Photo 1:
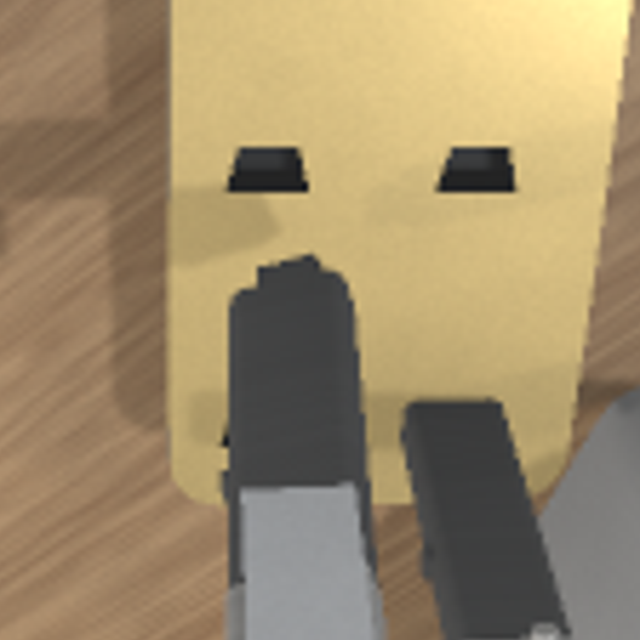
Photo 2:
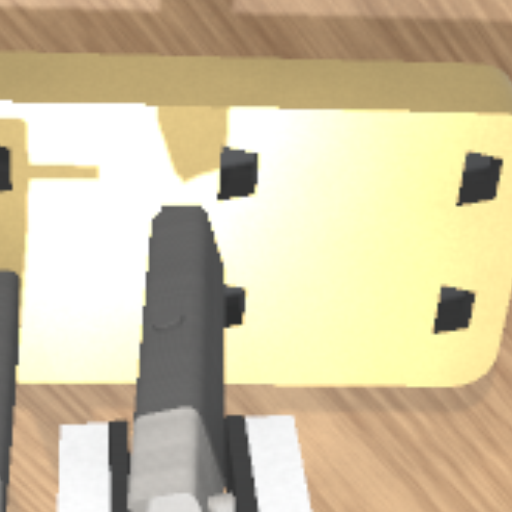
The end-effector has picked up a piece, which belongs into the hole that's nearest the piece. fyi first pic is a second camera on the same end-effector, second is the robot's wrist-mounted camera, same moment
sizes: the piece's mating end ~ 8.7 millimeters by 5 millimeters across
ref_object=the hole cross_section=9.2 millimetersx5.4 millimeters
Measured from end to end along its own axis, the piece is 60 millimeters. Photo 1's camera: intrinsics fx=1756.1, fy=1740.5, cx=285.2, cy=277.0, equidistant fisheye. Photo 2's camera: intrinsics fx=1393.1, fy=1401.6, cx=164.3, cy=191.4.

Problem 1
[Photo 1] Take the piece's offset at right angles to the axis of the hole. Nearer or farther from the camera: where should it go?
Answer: nearer
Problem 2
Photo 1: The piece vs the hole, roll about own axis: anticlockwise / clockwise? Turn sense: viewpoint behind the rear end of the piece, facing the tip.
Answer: anticlockwise
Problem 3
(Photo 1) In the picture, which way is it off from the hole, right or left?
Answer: right
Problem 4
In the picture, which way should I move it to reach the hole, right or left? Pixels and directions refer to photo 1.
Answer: left
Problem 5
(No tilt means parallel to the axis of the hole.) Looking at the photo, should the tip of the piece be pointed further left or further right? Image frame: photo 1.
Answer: It should be pointed further left.
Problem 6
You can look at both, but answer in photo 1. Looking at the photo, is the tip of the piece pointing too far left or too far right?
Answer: It's pointing too far right.
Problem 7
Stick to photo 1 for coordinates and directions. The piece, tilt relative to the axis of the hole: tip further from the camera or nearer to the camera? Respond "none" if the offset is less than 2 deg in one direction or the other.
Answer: nearer
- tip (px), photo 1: [291, 277]
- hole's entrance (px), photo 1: [267, 170]
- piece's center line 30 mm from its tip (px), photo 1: [299, 466]
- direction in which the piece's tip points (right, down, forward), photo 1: [-0.02, -0.58, 0.81]
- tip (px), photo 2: [188, 226]
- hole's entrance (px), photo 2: [238, 174]
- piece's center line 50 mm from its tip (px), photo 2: [178, 476]
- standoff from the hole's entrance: 10.3 mm
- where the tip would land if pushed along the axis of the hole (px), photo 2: [184, 185]
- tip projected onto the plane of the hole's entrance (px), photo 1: [284, 229]
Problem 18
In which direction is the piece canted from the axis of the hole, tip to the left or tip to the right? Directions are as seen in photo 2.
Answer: right
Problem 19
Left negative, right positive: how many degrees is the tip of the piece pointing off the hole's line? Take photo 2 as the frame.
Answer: 4°
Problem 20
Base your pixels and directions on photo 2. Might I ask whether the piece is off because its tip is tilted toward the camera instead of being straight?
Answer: No
